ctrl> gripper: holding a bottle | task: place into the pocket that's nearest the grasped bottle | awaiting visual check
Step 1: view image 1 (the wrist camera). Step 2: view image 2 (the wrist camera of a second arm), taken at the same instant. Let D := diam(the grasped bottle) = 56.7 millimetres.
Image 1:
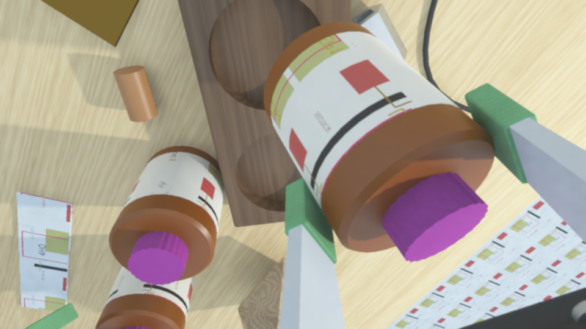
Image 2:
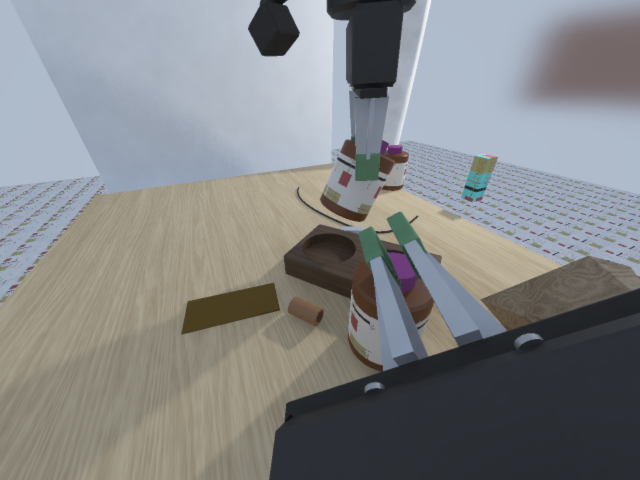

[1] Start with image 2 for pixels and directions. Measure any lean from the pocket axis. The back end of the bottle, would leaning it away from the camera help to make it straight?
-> No
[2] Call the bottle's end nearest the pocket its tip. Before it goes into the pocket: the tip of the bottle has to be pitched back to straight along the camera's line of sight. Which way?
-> Away from the lens
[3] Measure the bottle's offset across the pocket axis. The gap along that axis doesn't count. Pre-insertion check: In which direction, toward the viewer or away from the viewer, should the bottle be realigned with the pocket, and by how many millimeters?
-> Toward the viewer, 18.9 mm
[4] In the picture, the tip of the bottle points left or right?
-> left
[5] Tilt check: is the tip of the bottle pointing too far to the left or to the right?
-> left
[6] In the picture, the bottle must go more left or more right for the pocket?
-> More left
